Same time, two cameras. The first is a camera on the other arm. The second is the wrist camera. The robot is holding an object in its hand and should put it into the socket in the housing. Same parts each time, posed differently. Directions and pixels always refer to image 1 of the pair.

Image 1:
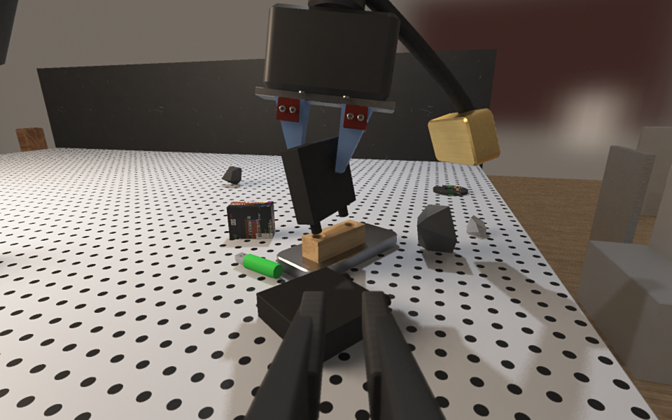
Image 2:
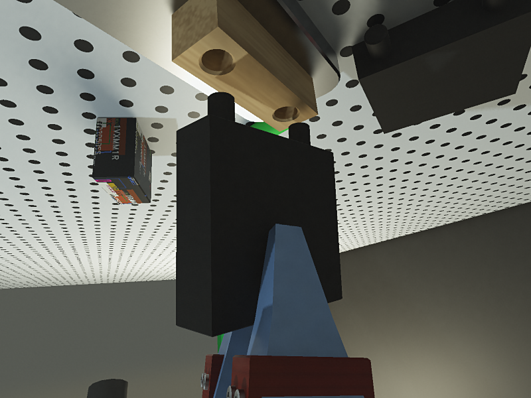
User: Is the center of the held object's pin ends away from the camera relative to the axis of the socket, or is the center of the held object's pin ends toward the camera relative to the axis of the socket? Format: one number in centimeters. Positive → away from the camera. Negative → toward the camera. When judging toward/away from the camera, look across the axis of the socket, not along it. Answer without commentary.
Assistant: -0.30
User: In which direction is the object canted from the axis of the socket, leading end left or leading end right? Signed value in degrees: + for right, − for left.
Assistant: 11
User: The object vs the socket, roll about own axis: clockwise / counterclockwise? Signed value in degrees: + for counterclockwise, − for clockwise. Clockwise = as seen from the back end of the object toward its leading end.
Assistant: 9
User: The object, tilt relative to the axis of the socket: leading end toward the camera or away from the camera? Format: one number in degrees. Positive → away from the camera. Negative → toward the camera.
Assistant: -1
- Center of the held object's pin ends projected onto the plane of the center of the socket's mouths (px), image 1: [331, 231]

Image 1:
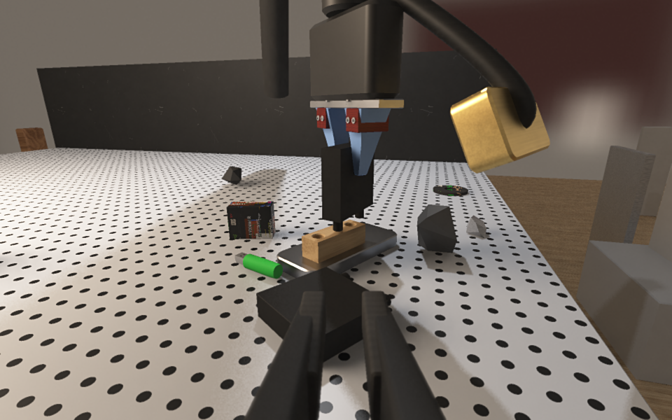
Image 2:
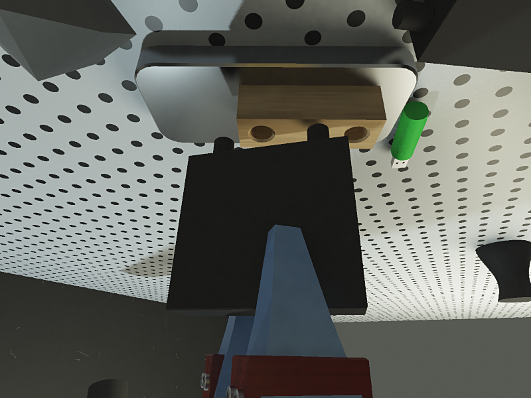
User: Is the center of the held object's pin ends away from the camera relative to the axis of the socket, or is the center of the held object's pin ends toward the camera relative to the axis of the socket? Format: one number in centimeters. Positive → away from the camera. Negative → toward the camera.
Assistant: 1.09
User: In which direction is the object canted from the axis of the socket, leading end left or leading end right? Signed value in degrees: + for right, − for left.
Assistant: 0
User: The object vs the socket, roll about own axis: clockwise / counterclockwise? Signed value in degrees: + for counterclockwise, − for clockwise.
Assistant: 13
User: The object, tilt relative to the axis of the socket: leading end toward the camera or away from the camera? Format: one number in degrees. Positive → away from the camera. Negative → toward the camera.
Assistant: 0
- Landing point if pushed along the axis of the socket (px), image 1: [349, 225]
